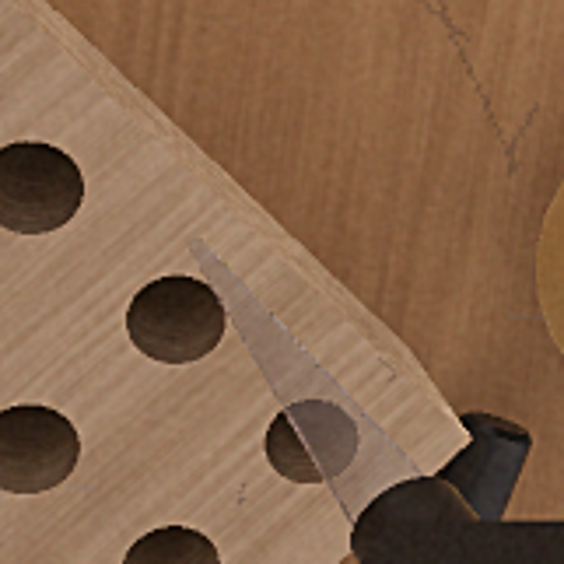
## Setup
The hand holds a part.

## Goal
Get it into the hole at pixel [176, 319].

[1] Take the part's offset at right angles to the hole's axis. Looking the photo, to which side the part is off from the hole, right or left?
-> Right
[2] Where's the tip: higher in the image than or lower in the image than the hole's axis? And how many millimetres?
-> 9 mm higher
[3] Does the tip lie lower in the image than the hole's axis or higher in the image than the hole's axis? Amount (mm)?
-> 9 mm higher
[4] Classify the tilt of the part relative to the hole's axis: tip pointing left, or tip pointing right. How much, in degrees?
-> 16 degrees left
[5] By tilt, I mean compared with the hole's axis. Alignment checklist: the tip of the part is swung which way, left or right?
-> left
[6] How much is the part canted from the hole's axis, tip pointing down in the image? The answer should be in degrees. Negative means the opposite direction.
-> -24
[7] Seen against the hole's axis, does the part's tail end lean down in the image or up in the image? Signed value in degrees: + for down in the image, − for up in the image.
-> 24
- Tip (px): [195, 244]
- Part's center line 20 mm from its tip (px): [276, 351]
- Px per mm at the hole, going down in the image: 9.4
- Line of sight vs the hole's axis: 12 degrees
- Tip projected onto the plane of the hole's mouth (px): [193, 237]
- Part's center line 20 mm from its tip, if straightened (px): [206, 279]
